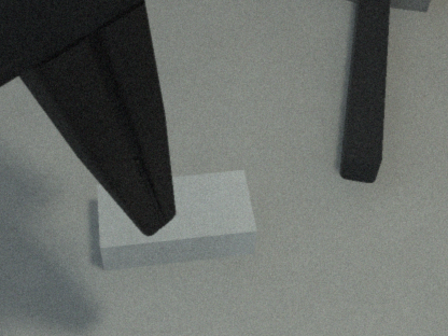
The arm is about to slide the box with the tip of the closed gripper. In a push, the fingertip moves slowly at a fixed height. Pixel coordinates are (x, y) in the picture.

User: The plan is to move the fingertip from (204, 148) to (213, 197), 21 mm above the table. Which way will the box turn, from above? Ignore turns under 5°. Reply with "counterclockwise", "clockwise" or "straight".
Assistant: clockwise
